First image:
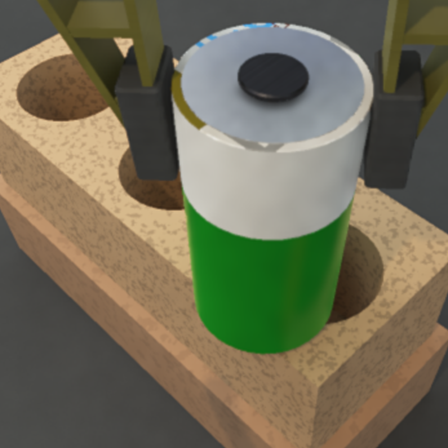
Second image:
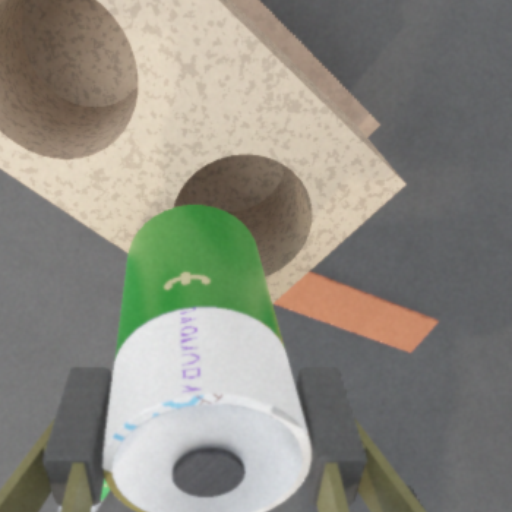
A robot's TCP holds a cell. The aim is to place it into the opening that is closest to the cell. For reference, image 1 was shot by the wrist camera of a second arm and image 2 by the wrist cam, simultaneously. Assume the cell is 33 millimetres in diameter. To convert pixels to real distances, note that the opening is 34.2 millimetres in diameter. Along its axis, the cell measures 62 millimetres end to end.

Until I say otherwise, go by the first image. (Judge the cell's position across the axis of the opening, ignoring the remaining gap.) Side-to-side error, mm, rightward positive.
-12.2 mm
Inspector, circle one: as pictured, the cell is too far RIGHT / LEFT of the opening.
Left
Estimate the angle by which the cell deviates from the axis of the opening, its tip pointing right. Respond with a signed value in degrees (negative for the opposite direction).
-2
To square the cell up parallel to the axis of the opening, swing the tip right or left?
Right
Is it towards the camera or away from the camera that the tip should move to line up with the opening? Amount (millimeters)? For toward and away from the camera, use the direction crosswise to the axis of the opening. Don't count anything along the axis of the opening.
10.2 mm away
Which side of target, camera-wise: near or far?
Near.
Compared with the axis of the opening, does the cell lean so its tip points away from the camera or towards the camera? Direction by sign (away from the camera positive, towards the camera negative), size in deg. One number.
0
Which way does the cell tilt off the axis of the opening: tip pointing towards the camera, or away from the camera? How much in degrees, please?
0°
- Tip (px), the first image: x=263, y=294
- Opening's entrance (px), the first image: x=315, y=266
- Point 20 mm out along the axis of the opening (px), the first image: x=319, y=212
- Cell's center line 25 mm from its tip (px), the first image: x=266, y=225
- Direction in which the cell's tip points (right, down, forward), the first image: [-0.02, 0.58, 0.82]
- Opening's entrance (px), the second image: x=241, y=223
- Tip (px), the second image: x=193, y=264
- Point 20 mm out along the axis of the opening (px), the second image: x=249, y=266
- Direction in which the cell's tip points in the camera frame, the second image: [-0.06, -0.60, 0.80]
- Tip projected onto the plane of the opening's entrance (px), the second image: x=193, y=261
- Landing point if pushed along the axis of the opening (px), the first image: x=264, y=298
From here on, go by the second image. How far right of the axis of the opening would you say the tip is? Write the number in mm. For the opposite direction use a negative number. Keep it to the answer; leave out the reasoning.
-12.8
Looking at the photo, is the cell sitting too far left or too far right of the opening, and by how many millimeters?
Too far left, 12.8 mm
